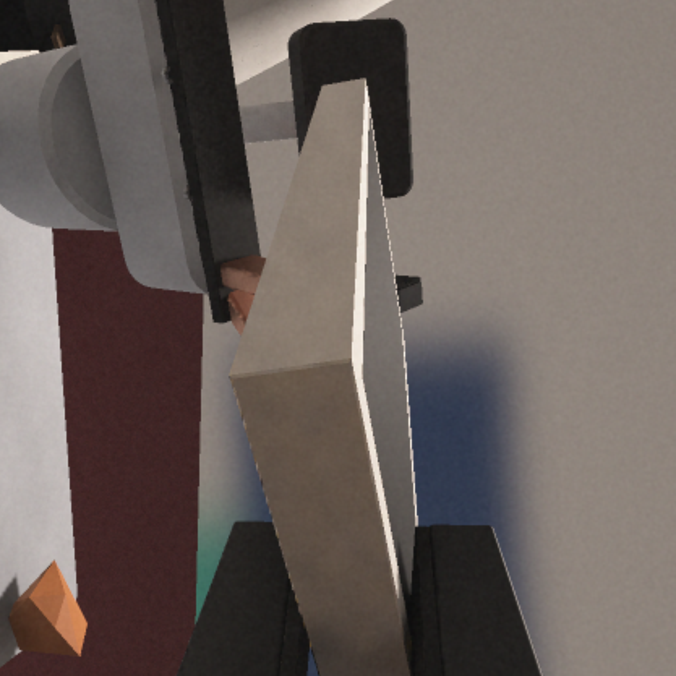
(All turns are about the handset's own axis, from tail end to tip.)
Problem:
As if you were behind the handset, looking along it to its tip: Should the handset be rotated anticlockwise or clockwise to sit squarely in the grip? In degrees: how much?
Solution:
10 deg clockwise
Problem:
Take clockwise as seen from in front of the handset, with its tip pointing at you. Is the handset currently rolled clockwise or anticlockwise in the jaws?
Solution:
Clockwise
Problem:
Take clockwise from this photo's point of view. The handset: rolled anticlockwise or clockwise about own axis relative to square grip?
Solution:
Anticlockwise
